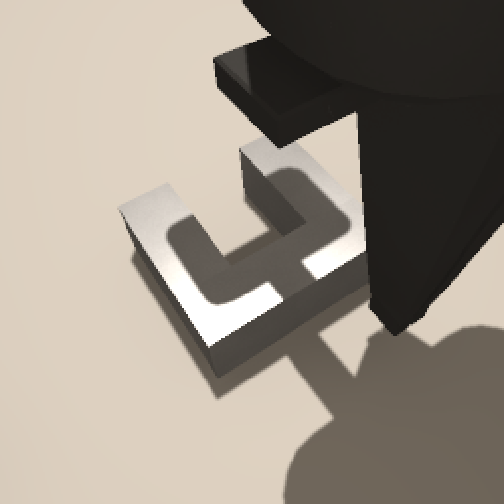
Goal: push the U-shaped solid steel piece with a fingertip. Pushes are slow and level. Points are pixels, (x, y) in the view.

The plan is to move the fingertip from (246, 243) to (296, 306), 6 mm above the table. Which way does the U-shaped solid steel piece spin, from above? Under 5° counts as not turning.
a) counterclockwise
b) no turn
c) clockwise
b
